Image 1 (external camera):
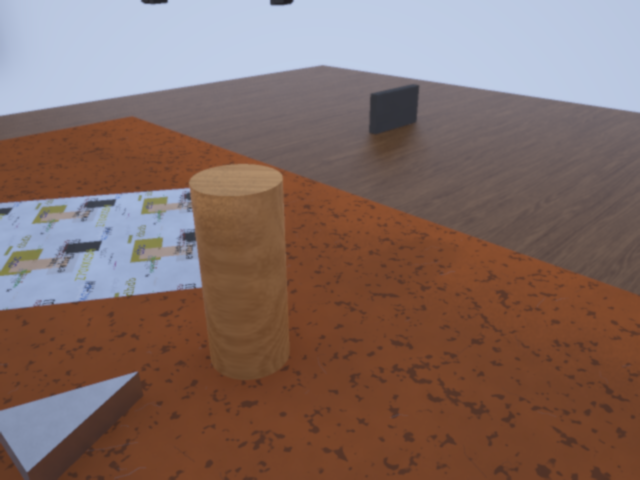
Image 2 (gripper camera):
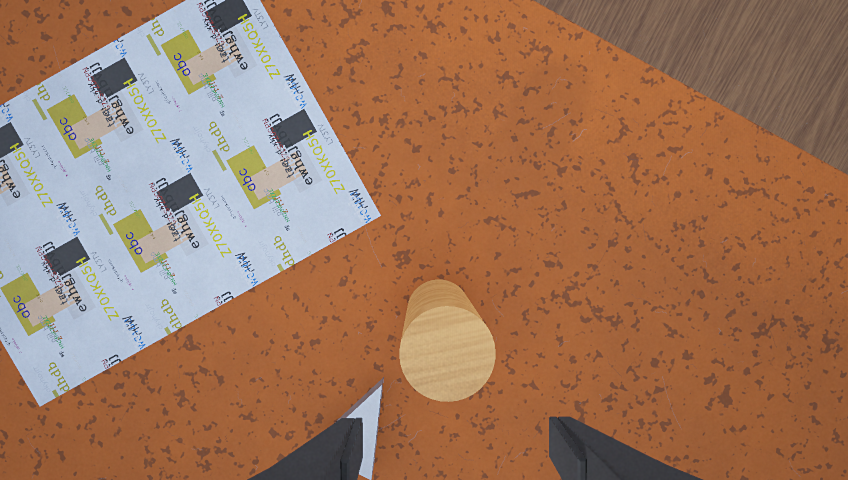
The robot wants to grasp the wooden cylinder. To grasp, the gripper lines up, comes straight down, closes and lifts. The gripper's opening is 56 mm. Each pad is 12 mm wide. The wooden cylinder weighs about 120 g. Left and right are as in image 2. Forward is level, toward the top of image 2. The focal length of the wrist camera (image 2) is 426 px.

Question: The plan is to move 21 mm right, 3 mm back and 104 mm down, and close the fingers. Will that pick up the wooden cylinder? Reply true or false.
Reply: false
